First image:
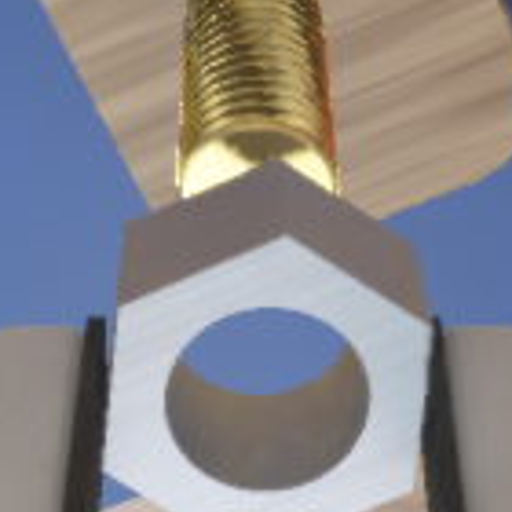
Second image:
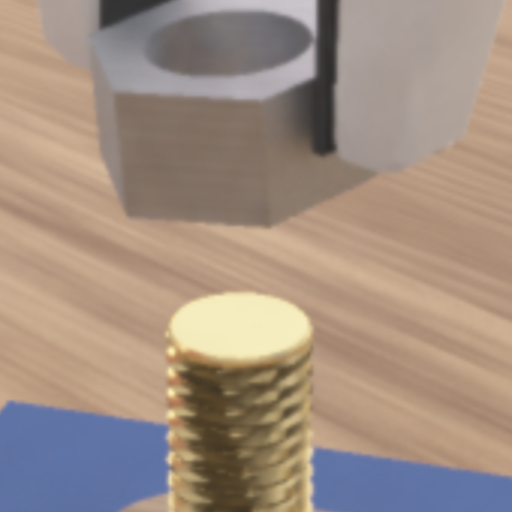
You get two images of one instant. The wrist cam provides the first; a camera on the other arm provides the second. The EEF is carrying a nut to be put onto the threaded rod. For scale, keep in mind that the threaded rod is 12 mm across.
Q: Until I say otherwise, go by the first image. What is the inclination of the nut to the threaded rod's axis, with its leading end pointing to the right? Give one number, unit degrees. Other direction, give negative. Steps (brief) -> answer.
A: Leading end at x=260, y=308
10 mm back along its center line: x=267, y=398
If it were straight, that would be at x=262, y=407
The difference has a component of 5.1 px to the right
At about 16.31 px/mm, that's 5.1 / 16.31 = 0.3 mm
Its back end leans asin(0.3 / 10) = 2° that way, so its leading end points to the left
Answer: -2
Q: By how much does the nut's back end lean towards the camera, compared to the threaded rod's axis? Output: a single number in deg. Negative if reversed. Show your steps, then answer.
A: If it were straight, the nut would be seen about 35° from end-on
It's seen about 31° from end-on
Its back end leans 35 - 31 = 4° nearer to the camera, so its leading end points further from the camera
Answer: 4
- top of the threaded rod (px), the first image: x=257, y=196
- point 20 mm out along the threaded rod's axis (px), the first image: x=260, y=371
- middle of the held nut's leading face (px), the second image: x=236, y=168
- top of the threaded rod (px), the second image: x=238, y=324
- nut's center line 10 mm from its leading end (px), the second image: x=227, y=45
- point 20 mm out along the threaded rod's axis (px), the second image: x=237, y=87
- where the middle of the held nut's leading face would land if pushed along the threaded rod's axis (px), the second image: x=238, y=324
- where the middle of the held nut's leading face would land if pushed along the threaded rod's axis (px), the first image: x=258, y=196
